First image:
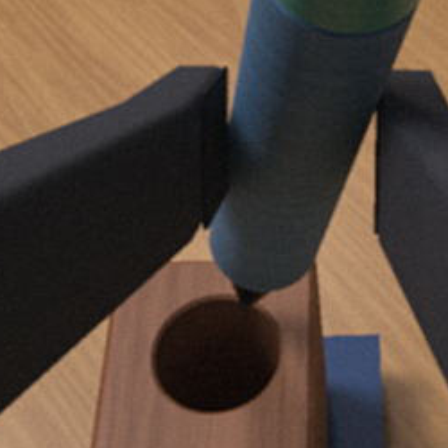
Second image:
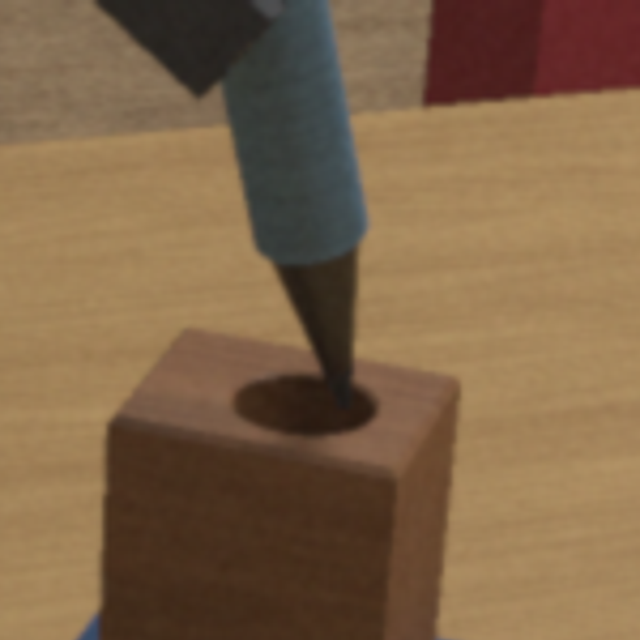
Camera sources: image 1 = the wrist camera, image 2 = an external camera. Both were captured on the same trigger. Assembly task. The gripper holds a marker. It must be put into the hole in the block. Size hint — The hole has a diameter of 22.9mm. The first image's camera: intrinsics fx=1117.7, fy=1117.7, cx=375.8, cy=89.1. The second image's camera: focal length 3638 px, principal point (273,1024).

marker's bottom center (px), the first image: (245,304)
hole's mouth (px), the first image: (217,352)
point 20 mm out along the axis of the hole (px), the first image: (203,295)
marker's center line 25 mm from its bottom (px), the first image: (260,253)
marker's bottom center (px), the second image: (345,407)
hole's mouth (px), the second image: (304,402)
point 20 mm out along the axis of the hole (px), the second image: (312,283)
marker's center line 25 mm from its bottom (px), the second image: (318,268)
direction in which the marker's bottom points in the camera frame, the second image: [0.18, 0.72, 0.67]
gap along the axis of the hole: 2.9 mm
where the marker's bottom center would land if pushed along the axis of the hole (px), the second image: (344,424)
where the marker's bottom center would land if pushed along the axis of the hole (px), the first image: (247,312)
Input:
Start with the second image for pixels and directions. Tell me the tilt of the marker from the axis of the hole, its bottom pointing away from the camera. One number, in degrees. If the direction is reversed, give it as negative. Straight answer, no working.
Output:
8
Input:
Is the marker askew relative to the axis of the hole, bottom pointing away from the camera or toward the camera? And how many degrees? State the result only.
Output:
8 degrees away
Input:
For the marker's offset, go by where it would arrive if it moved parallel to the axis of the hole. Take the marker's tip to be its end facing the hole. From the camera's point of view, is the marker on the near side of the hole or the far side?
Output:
The near side.
